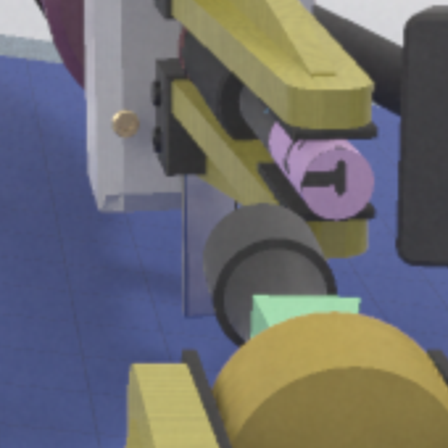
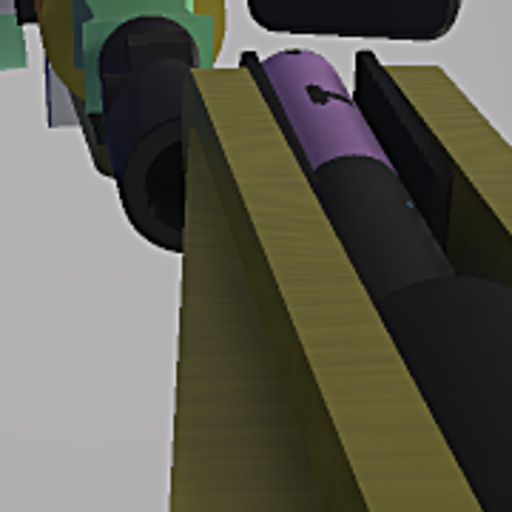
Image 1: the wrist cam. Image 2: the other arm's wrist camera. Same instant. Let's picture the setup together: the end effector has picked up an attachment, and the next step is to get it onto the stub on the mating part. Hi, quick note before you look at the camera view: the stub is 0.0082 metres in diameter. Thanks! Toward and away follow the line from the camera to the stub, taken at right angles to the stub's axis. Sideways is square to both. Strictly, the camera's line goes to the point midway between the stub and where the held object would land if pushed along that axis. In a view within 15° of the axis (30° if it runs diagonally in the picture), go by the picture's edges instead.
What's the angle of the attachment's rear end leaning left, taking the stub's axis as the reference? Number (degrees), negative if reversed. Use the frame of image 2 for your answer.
1
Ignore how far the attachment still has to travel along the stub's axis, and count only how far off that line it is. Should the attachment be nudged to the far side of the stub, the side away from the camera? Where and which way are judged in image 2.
No
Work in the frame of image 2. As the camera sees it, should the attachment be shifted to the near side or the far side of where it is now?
the near side
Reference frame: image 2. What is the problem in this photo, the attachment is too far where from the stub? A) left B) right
A
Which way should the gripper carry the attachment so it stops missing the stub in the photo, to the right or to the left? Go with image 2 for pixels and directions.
It should carry it to the right.
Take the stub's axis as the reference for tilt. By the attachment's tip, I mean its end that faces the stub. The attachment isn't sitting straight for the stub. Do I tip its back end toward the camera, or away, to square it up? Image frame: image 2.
Toward
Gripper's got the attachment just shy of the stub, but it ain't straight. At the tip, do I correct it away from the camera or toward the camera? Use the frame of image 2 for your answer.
Away
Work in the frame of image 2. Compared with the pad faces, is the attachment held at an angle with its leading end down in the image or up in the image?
up
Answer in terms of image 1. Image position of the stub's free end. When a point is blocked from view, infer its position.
(338, 184)
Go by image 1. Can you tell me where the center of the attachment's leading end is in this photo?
(260, 258)
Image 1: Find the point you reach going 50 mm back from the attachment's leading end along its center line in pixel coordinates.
(323, 422)
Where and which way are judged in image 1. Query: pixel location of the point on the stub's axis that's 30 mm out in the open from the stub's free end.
(400, 258)
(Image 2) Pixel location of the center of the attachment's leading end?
(194, 185)
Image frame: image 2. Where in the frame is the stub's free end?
(293, 94)
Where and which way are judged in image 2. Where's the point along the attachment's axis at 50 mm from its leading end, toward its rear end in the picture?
(135, 27)
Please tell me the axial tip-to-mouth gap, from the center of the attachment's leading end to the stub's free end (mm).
2.3 mm
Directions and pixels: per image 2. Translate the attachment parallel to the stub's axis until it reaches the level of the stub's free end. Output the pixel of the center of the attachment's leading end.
(198, 196)
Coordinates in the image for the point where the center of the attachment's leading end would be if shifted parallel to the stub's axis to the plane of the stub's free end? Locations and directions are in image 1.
(256, 253)
